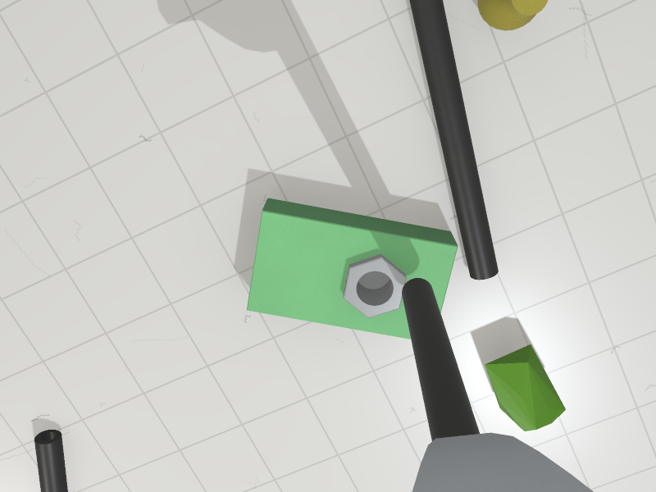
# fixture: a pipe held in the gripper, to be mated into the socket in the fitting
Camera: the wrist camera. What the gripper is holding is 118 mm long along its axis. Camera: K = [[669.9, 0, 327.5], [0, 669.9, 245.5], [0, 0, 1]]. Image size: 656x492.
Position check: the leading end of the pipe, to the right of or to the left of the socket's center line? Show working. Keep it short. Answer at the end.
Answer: Tip at (417, 292), socket at (374, 288)
Gap along the axis ≈ 7.9 mm
Pushed straight in, it lands at (415, 284)
Its miss has a component of 40.4 px to the right
Scale that way ≈ 2.75 px/mm
Offset = 40.4 / 2.75 = 14.7 mm
Final answer: right

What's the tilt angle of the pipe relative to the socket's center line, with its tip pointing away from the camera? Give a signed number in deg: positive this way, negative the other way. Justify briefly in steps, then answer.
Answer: Tip at (417, 292)
50 mm back along its center line: (435, 359)
If it were straight, that would be at (435, 359)
The difference has a component of 0.0 px further from the camera
At about 3.17 px/mm, that's 0.0 / 3.17 = 0.0 mm
Its tail end leans asin(0.0 / 50) = 0° that way
Final answer: 0
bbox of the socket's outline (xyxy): [356, 271, 393, 305]
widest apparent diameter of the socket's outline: 37 px
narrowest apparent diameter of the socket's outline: 34 px
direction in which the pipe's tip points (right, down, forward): [0.03, -0.31, 0.95]
